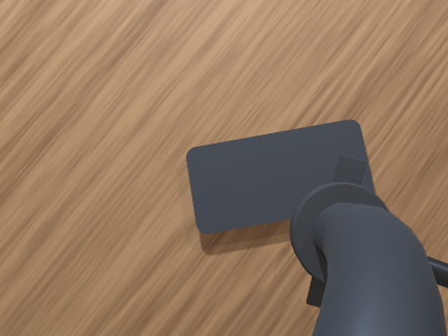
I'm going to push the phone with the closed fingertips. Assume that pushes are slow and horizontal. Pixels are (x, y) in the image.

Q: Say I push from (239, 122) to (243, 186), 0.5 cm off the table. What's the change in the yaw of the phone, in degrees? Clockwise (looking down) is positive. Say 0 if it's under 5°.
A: -28
